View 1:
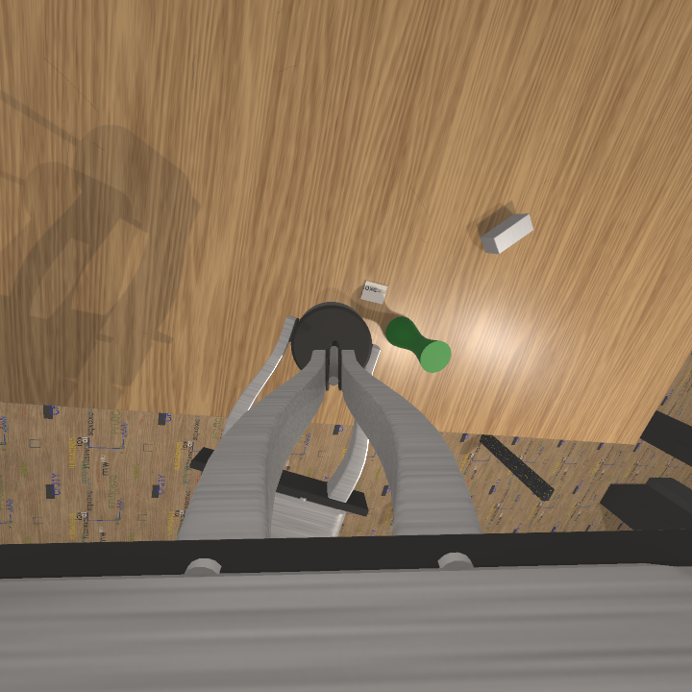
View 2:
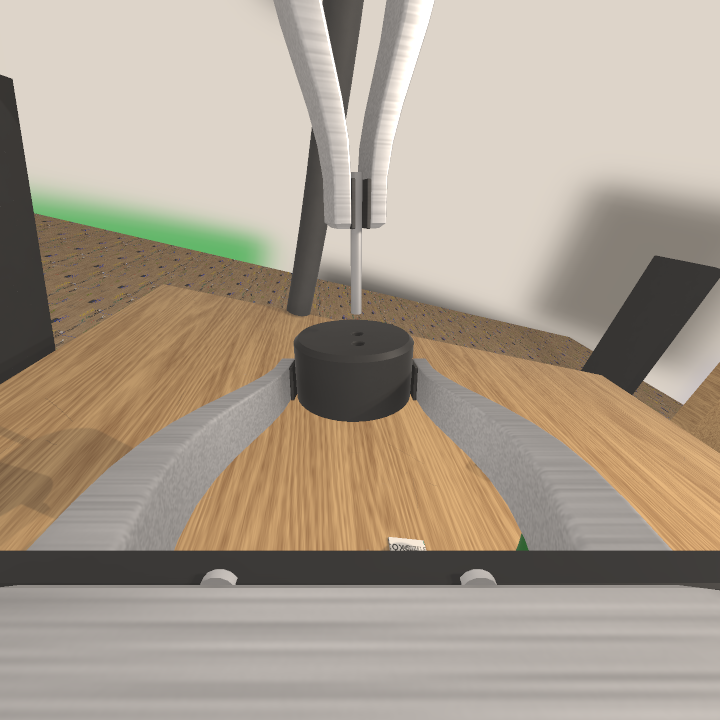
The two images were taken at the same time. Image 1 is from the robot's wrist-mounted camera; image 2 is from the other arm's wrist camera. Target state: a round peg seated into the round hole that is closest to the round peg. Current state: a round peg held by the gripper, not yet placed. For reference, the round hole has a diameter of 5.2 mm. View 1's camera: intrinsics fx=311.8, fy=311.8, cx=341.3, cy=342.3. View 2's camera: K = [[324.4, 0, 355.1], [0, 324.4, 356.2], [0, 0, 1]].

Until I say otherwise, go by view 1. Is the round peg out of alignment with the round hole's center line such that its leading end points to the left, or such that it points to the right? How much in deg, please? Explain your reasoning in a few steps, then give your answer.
Leading end at (334, 349)
50 mm back along its center line: (333, 377)
If it were straight, that would be at (335, 373)
The difference has a component of 1.9 px to the left
At about 2.07 px/mm, that's 1.9 / 2.07 = 0.9 mm
Its rear end leans asin(0.9 / 50) = 1° that way, so its leading end points to the right
=> 1° right

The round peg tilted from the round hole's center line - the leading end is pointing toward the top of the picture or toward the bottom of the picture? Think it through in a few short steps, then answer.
Leading end at (334, 349)
50 mm back along its center line: (333, 377)
If it were straight, that would be at (335, 373)
The difference has a component of 3.9 px toward the bottom of the picture
At about 1.98 px/mm, that's 3.9 / 1.98 = 2.0 mm
Its rear end leans asin(2.0 / 50) = 2° that way, so its leading end points toward the top of the picture
=> up
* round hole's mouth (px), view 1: (334, 345)
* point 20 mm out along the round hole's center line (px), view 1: (335, 352)
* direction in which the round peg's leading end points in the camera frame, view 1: [-0.02, -0.25, 0.97]
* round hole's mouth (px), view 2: (357, 333)
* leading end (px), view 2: (356, 312)
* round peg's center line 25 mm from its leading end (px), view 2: (356, 255)
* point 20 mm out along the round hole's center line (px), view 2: (357, 290)
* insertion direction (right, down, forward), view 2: [0.00, 0.92, 0.38]
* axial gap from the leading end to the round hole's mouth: 10.1 mm
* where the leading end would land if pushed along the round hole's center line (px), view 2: (356, 334)
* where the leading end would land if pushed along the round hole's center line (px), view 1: (333, 345)

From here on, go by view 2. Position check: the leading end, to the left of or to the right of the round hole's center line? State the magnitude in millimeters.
0.5 mm left
